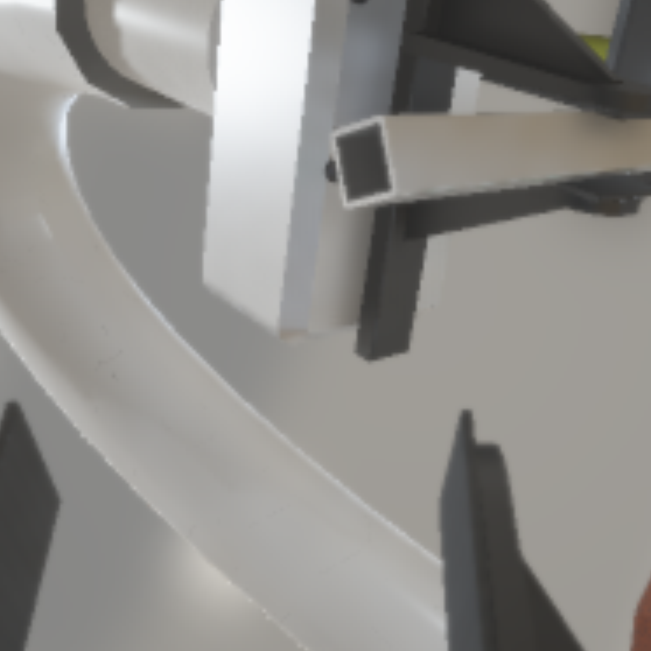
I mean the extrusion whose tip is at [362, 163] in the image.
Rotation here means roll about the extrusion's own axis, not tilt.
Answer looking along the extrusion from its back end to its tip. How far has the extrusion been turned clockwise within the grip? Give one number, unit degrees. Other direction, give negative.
27

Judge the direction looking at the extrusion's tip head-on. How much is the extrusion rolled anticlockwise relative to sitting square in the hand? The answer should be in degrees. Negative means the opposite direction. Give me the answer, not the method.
27
